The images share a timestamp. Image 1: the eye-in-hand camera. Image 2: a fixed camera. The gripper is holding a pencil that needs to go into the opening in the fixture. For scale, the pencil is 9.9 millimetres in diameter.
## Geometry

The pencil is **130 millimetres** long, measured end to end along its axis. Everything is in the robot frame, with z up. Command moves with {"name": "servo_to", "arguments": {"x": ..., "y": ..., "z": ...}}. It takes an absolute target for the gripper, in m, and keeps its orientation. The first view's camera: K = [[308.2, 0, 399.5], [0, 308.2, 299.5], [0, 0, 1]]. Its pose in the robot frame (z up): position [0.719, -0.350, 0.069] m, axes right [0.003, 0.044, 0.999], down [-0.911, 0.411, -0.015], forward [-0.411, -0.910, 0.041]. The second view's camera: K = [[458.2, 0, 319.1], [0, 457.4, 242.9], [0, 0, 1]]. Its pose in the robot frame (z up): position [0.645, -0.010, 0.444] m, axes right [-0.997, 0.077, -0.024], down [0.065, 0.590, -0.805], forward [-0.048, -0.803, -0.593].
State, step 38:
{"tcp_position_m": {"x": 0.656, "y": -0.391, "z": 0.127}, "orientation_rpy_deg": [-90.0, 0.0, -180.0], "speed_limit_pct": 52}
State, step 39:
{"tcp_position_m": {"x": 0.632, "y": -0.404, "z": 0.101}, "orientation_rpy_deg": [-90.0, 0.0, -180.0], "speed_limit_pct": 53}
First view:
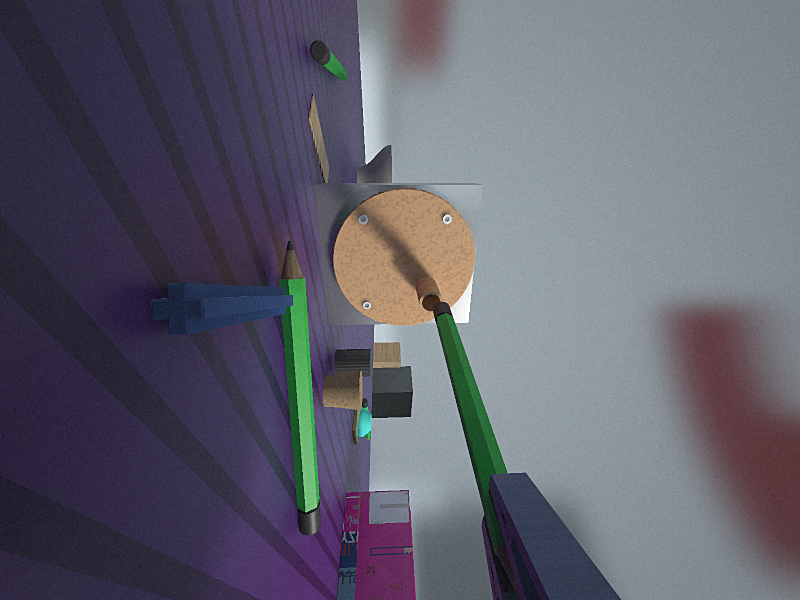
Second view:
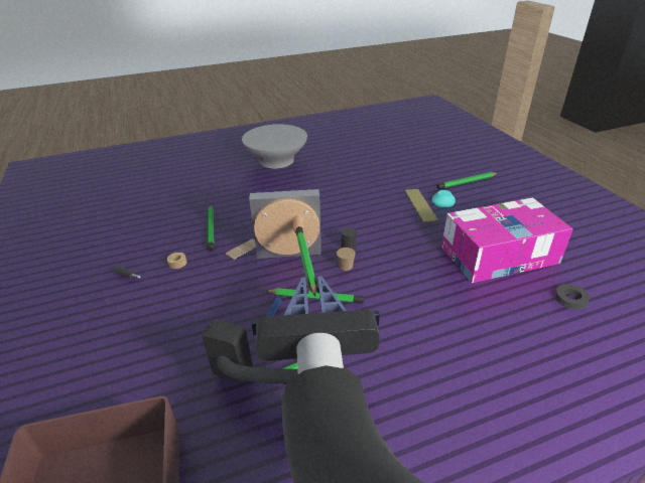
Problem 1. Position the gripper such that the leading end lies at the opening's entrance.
{"name": "servo_to", "arguments": {"x": 0.632, "y": -0.411, "z": 0.096}}

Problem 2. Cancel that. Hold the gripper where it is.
{"name": "servo_to", "arguments": {"x": 0.632, "y": -0.404, "z": 0.101}}

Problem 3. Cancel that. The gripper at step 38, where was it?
{"x": 0.656, "y": -0.391, "z": 0.127}
